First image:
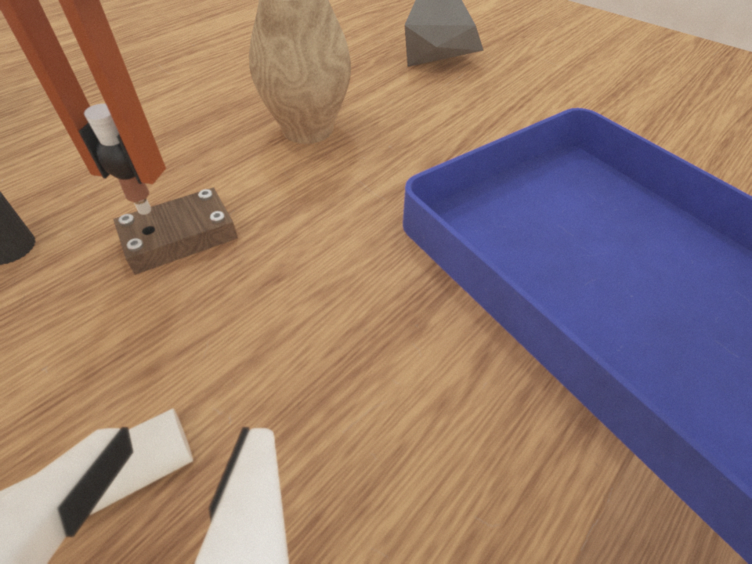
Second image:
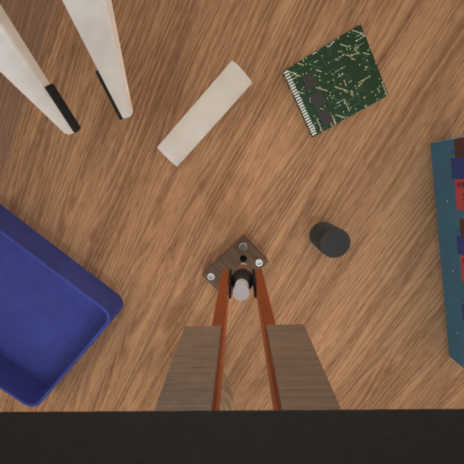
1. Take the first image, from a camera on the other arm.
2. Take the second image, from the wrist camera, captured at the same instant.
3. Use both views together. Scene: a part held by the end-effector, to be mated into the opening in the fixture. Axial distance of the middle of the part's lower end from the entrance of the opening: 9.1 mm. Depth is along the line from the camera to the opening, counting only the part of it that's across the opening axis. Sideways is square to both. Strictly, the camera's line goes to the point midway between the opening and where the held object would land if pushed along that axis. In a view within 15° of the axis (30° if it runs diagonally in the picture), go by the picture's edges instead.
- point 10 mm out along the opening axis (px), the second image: (243, 262)
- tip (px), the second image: (243, 266)
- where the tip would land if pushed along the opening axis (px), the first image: (152, 225)
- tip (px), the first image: (145, 210)
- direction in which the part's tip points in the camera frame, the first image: [-0.05, 0.61, 0.79]
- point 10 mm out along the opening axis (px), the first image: (140, 213)

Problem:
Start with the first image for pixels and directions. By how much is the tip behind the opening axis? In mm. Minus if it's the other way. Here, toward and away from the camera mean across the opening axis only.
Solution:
+2.3

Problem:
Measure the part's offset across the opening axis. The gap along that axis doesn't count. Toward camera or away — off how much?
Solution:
2.3 mm away from the camera.
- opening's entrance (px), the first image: (148, 230)
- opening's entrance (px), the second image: (243, 258)

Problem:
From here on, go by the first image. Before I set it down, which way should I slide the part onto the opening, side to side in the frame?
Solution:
Left
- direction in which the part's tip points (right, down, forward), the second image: [0.08, -0.18, 0.98]

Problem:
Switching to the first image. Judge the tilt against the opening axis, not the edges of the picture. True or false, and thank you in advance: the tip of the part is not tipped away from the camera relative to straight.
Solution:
False

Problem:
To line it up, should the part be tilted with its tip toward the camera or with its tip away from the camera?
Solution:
Tilt it 3.5° with its tip toward the camera.
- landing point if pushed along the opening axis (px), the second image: (243, 262)
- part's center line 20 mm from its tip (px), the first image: (128, 175)

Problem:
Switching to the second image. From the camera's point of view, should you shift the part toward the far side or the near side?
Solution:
The near side

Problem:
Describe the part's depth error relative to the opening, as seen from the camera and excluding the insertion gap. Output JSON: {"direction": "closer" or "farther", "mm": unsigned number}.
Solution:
{"direction": "farther", "mm": 3.2}

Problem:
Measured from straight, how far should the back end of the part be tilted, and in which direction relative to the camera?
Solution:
2.2°, away from the camera

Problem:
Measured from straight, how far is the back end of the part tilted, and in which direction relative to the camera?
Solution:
2.2°, toward the camera
